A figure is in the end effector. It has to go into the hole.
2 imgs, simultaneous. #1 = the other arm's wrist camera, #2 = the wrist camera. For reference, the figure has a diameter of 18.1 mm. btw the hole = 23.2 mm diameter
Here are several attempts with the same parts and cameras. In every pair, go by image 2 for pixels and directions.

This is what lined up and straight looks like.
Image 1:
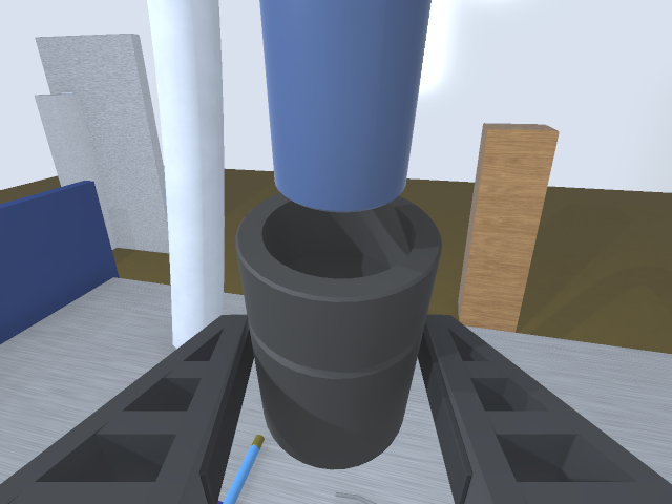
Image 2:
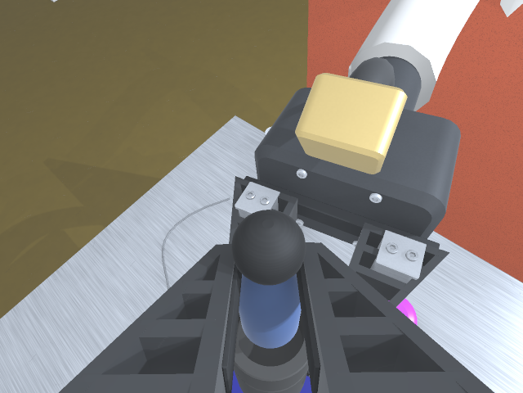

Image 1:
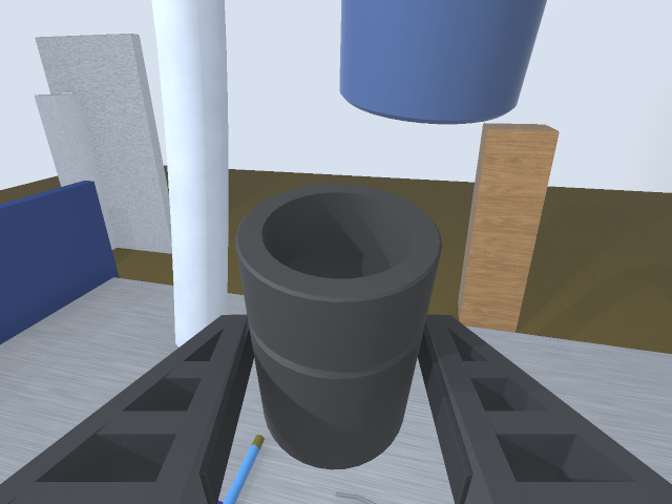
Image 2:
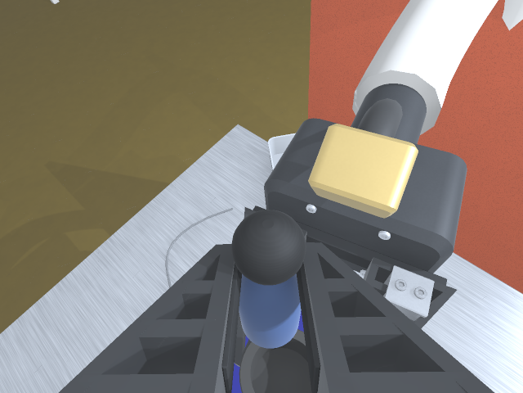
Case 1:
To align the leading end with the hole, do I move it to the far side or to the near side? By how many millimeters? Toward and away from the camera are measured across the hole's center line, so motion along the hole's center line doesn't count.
Near side, 9.6 mm
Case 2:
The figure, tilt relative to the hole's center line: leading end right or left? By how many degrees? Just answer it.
0°
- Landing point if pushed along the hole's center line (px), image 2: (270, 341)

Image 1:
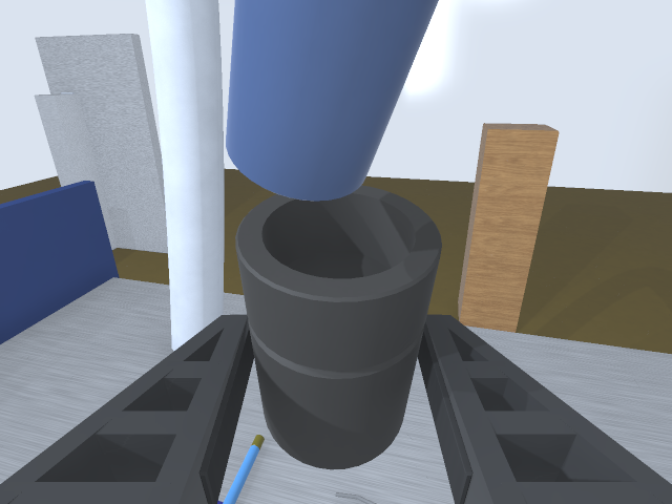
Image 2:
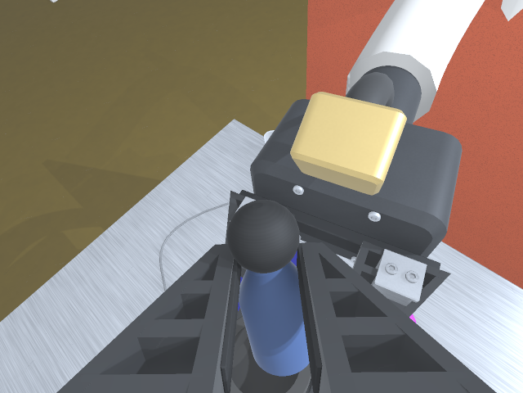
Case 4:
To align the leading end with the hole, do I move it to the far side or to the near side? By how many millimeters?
Far side, 0.3 mm
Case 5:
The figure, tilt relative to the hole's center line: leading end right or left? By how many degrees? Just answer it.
Right, 8°
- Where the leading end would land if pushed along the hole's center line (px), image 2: (282, 358)
